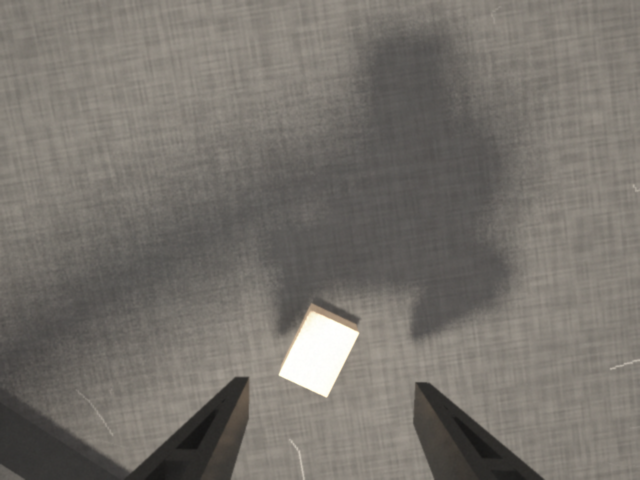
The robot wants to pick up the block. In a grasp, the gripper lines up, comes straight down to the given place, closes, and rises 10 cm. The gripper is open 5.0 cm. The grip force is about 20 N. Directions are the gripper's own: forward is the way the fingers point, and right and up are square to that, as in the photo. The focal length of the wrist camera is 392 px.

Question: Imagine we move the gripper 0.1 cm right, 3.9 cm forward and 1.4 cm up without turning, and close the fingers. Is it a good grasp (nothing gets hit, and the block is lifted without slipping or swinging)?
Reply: Yes

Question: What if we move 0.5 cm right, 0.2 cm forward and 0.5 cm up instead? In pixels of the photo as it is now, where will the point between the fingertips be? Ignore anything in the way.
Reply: (349, 383)

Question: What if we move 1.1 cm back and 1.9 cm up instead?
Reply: (335, 354)
